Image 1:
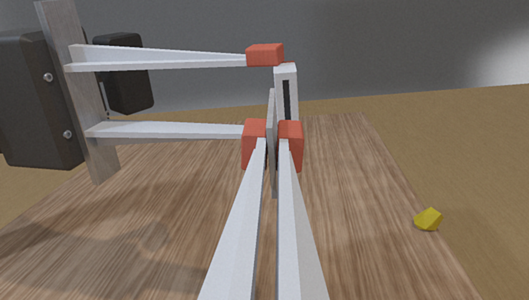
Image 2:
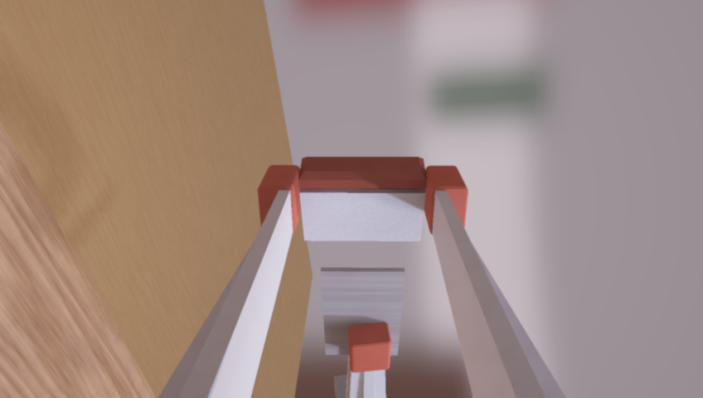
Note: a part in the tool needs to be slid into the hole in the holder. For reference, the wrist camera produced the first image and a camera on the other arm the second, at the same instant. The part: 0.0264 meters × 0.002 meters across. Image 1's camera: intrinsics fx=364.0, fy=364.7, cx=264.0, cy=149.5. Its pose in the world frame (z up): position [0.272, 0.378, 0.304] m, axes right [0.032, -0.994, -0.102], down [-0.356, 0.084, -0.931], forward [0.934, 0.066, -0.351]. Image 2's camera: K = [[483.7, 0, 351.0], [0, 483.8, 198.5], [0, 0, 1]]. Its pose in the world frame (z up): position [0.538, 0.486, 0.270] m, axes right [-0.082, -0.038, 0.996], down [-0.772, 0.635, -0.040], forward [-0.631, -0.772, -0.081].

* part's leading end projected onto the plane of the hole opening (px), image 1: [274, 109]

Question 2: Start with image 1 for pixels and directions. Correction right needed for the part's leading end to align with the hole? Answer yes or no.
yes

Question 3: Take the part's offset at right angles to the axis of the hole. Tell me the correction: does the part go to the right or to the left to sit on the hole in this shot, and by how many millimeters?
To the right, 6.0 millimeters
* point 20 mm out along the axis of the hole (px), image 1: [289, 124]
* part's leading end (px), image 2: [363, 269]
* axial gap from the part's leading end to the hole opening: 11.2 mm
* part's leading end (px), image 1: [274, 117]
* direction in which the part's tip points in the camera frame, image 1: [0.04, -0.43, 0.90]
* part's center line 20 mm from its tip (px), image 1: [273, 135]
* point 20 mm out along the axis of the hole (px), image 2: [362, 274]
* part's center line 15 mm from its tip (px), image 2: [362, 301]
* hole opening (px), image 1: [287, 108]
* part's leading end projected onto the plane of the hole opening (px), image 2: [363, 243]
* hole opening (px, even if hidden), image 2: [362, 230]

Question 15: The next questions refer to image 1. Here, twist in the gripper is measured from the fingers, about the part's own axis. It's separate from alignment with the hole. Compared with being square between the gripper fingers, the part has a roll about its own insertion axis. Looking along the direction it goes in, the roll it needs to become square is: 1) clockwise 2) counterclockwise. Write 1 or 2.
1

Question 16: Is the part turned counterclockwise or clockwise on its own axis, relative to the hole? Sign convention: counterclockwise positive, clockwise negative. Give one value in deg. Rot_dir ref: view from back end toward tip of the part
-1

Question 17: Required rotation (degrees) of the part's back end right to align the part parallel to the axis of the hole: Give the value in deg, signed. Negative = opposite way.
1

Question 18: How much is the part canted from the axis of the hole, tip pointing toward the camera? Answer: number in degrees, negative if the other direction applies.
1

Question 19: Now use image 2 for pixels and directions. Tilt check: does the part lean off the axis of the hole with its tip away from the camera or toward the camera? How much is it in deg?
1° away
